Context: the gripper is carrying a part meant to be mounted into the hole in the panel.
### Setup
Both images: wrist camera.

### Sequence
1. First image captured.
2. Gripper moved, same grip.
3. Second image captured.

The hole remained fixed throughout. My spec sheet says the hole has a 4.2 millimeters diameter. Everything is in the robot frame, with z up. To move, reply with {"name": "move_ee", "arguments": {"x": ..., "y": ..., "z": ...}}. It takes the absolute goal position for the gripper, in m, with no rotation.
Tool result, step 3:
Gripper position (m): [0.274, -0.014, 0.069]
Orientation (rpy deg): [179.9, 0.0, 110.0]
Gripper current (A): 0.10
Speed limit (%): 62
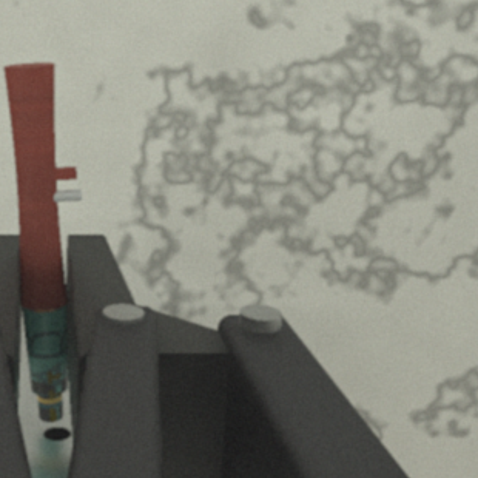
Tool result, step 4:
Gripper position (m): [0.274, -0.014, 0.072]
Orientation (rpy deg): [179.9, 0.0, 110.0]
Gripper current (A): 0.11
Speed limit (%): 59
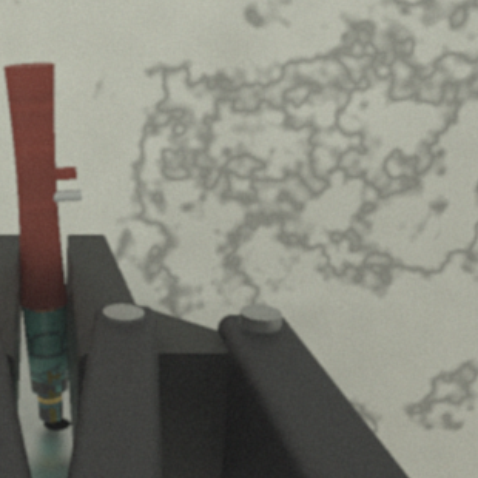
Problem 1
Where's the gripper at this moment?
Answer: [0.274, -0.014, 0.072]
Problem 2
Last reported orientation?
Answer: [179.9, 0.0, 110.0]
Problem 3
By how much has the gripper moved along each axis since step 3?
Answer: [0.000, 0.000, 0.003]
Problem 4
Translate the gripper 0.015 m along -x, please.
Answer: {"name": "move_ee", "arguments": {"x": 0.259, "y": -0.014, "z": 0.072}}
